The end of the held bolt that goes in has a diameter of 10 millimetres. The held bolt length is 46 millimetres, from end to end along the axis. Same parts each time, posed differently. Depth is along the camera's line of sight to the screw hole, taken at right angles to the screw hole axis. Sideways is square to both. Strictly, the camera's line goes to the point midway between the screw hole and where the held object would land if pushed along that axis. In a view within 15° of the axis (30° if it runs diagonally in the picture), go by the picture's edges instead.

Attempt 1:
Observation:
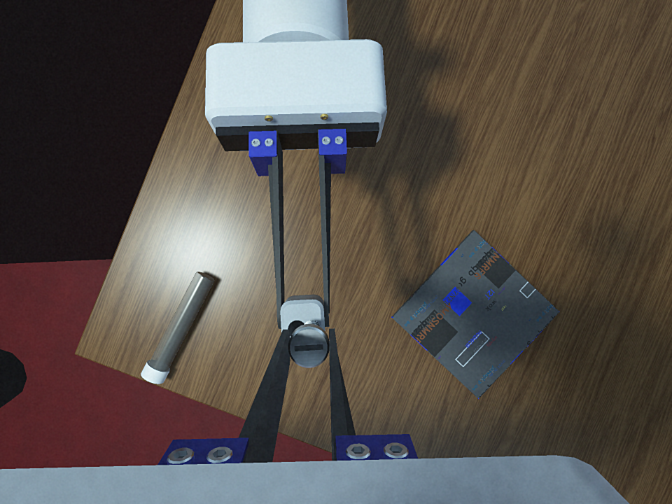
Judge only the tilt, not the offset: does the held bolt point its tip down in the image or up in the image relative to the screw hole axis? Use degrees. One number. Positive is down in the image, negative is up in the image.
0.0

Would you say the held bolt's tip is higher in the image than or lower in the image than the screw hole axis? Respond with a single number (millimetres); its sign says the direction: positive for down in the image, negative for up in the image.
-0.9

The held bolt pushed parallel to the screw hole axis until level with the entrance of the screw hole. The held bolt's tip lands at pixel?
(312, 327)

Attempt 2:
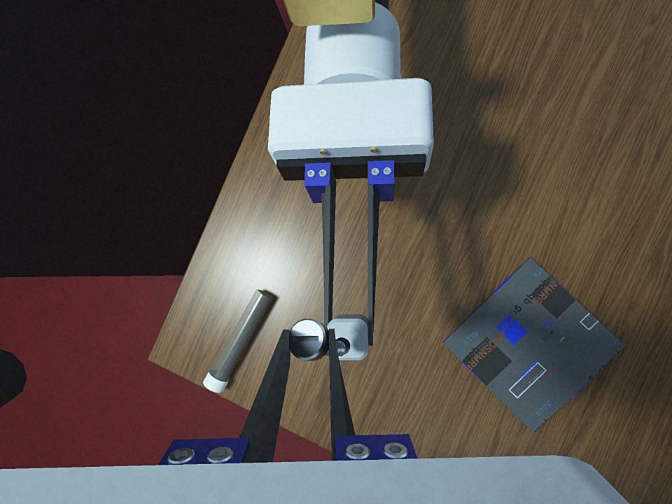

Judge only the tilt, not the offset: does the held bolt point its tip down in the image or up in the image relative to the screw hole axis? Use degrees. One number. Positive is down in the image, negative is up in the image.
+15.8

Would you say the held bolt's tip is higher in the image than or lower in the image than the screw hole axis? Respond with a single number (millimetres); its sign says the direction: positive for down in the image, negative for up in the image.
-2.1

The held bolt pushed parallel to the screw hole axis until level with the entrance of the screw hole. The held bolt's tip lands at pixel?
(341, 342)

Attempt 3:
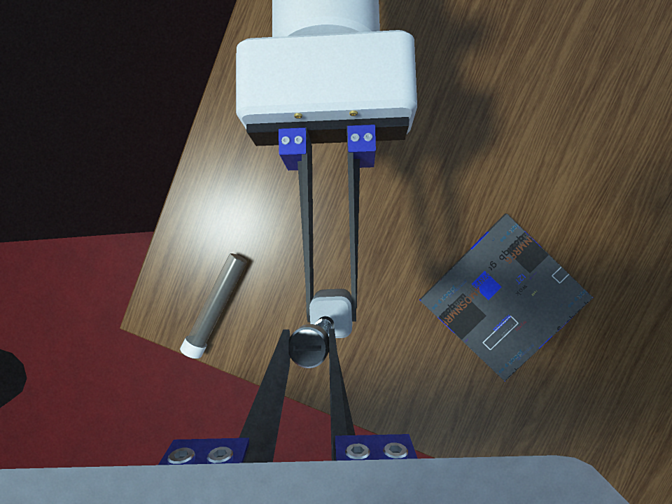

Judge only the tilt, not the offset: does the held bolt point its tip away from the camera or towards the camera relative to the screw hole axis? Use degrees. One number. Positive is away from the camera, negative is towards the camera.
+1.9

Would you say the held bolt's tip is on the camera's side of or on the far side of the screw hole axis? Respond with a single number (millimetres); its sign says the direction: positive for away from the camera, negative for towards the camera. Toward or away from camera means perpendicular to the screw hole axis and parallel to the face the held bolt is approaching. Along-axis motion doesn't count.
-1.7

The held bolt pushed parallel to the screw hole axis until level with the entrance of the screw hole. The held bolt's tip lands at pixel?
(325, 321)

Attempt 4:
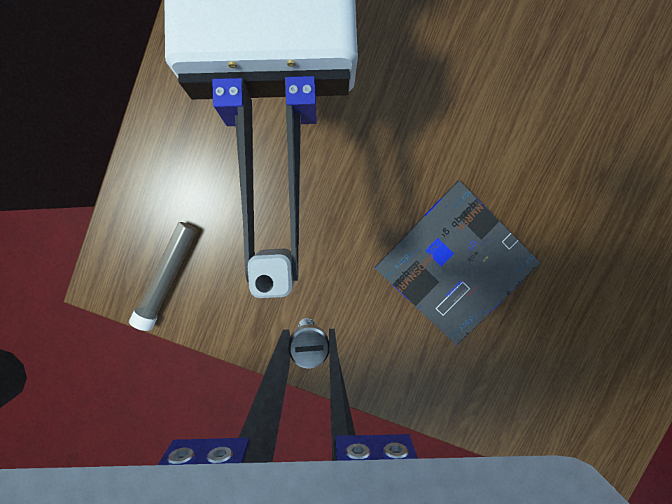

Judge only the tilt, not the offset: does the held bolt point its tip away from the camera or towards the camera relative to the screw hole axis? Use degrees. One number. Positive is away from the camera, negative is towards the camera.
+6.6

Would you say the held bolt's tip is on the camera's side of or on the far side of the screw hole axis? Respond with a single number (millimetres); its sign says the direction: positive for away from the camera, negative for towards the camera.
+12.7

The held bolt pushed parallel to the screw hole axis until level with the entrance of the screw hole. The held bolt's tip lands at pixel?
(307, 320)
